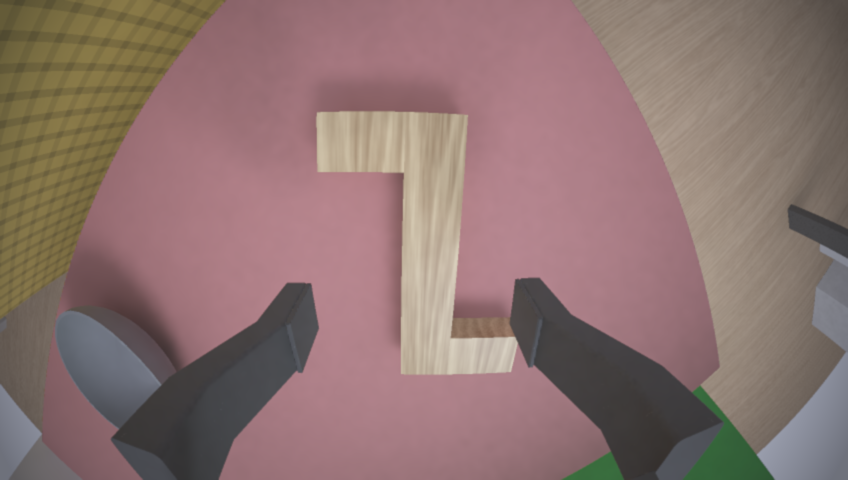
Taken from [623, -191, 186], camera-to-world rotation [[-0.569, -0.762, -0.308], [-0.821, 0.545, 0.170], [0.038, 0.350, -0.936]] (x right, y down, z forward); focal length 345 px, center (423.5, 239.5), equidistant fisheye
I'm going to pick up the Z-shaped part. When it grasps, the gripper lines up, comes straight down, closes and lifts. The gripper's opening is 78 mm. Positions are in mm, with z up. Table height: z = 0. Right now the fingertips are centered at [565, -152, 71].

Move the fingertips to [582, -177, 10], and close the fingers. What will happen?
It's held firmly, and lifts cleanly.

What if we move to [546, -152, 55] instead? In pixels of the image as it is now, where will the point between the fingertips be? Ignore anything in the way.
[438, 317]

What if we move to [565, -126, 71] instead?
[363, 335]

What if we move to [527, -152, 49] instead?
[458, 335]

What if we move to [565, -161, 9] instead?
[426, 237]
